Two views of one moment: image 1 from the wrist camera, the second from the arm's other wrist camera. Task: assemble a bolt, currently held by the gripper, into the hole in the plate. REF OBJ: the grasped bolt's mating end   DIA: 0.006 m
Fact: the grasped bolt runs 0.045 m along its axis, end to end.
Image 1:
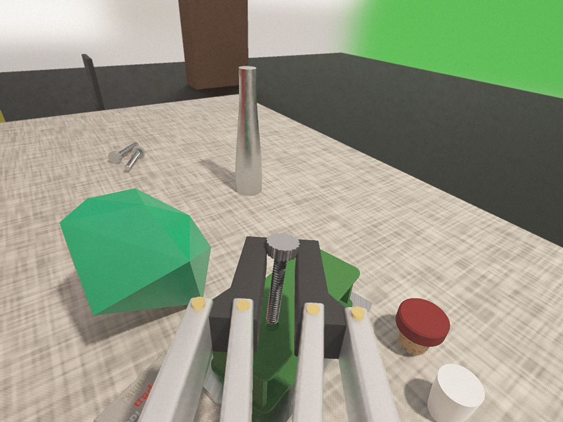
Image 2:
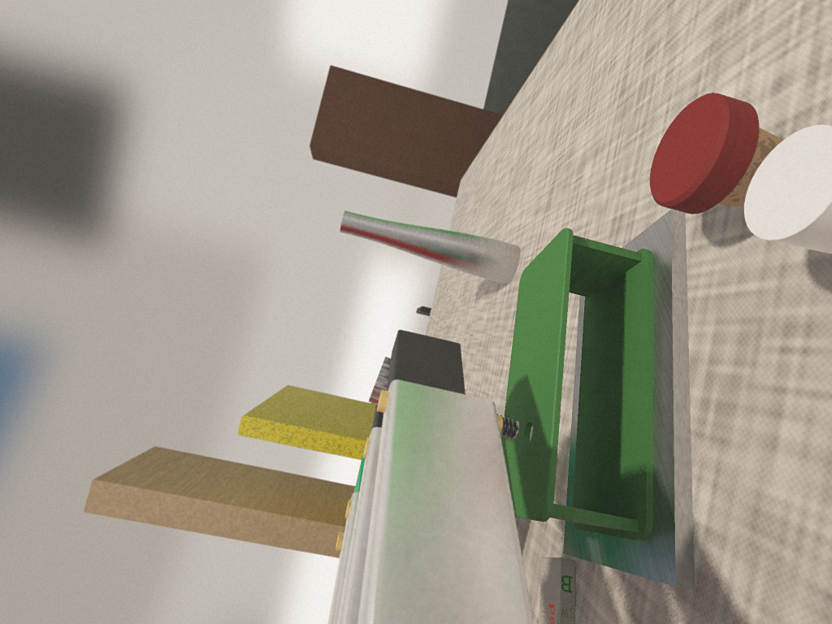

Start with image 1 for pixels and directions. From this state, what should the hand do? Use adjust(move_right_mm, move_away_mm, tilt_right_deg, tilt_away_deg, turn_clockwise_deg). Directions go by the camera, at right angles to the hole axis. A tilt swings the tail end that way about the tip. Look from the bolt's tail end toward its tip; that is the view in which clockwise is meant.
adjust(0.2, -0.1, -4, -7, 0)
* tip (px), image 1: [272, 320]
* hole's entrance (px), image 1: [272, 325]
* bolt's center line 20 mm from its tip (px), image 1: [276, 287]
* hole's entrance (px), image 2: [528, 433]
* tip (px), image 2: [516, 430]
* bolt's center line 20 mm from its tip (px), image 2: [454, 407]
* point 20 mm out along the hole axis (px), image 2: [465, 419]
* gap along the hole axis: 3.7 mm
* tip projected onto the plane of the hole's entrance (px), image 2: [527, 433]
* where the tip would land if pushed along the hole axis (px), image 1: [271, 325]
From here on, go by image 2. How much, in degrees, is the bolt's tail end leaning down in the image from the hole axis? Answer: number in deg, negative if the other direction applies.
-8
